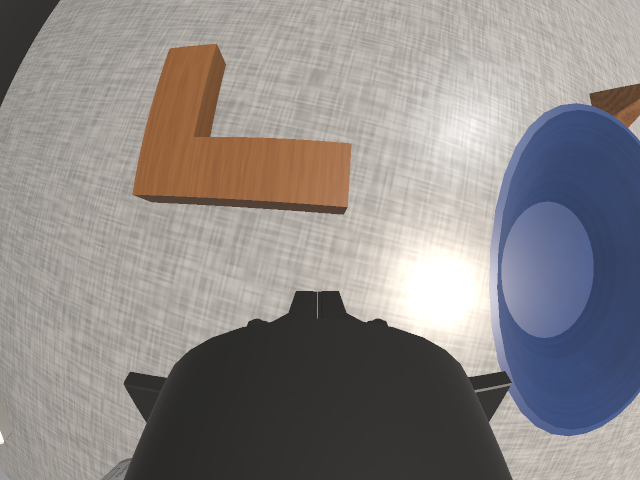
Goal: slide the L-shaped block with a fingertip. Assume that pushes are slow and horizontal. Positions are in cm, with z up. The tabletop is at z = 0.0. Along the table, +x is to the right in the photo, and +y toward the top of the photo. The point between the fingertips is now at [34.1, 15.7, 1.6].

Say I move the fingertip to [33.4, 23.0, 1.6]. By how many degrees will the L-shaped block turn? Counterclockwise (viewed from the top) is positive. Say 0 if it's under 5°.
26

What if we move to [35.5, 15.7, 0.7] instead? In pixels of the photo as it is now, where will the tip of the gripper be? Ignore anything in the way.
[346, 297]
